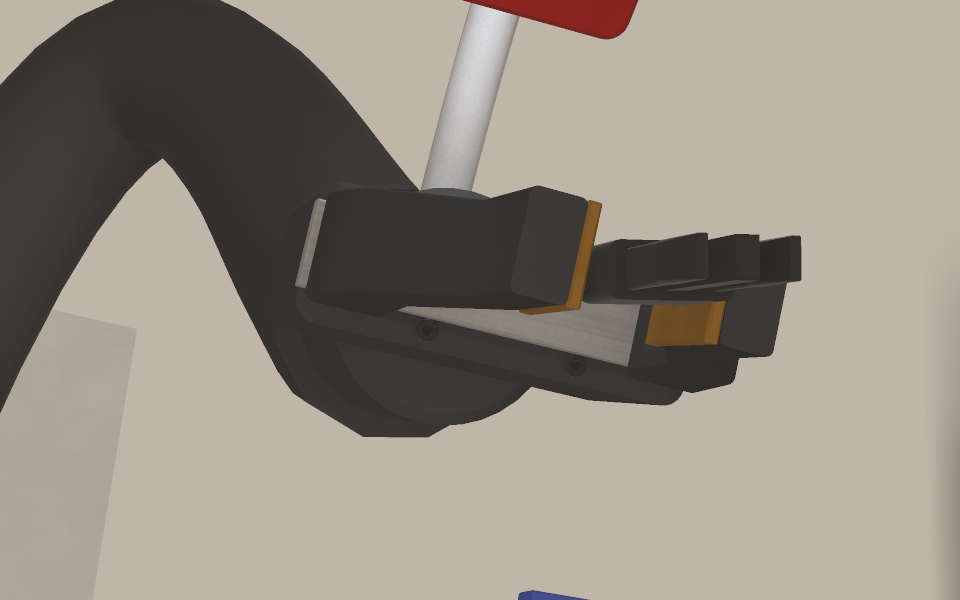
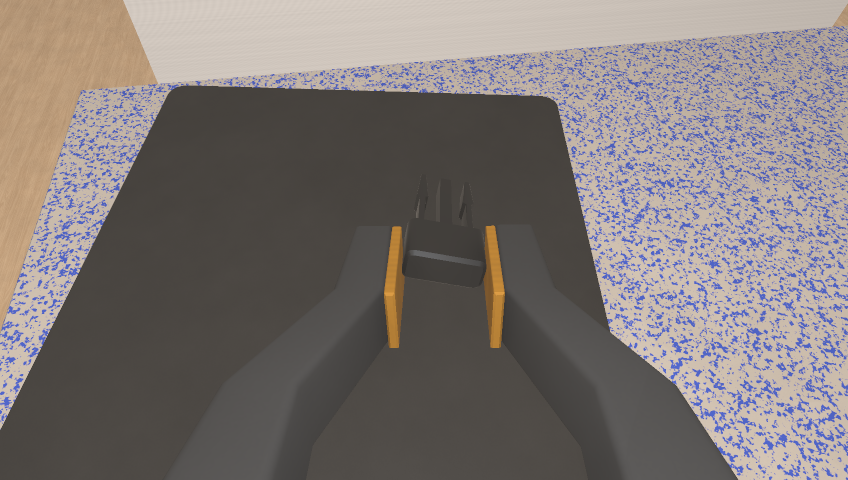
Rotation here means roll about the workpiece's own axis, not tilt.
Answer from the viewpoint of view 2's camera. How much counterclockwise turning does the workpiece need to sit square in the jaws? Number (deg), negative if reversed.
+13
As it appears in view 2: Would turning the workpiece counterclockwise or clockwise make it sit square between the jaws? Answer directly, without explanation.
Counterclockwise
